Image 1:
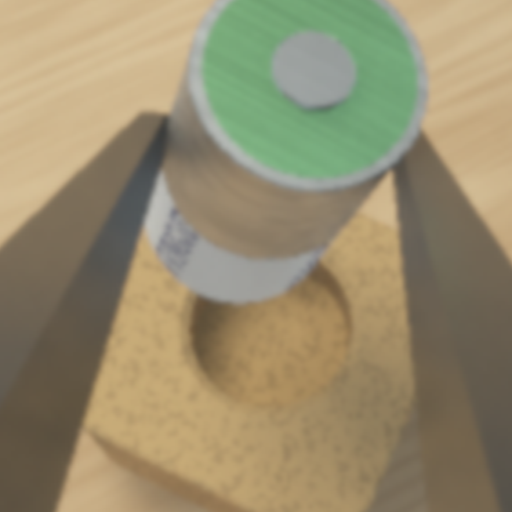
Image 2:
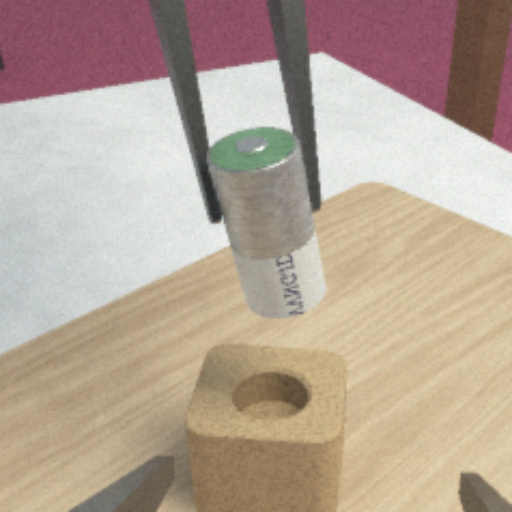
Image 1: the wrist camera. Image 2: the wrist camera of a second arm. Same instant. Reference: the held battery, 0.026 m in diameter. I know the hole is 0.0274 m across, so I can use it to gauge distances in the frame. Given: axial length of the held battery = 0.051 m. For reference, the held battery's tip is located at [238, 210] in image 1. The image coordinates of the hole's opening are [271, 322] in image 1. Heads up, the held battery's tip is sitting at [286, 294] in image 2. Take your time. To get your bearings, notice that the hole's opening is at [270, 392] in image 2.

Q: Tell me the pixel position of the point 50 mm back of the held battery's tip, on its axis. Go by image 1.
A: [312, 73]
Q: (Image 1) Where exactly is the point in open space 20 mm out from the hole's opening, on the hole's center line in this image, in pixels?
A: [271, 293]
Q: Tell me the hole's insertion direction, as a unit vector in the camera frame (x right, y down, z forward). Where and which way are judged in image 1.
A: [-0.08, 0.42, 0.91]
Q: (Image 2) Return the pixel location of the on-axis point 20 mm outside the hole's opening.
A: [268, 347]
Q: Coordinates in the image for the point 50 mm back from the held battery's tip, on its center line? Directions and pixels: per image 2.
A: [252, 147]
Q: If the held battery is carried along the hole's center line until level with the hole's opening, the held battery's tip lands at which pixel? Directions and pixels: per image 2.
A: [287, 399]
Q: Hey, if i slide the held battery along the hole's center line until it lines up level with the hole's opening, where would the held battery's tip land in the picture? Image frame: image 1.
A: [243, 289]
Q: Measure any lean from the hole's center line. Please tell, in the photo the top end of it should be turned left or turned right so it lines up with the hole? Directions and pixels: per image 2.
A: right
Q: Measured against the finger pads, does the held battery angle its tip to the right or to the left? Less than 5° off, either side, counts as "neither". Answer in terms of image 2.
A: Right
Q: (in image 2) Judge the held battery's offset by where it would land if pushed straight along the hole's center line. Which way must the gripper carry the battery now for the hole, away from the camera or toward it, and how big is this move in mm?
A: Away from the camera, 4.0 mm.
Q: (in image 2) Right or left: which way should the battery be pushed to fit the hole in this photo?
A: It should be pushed to the left.
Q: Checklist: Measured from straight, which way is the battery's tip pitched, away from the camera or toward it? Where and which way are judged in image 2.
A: The tip is pitched 2.9° away from the camera.
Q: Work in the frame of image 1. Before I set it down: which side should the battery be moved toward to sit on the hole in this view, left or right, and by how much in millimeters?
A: Right, 4.8 millimeters
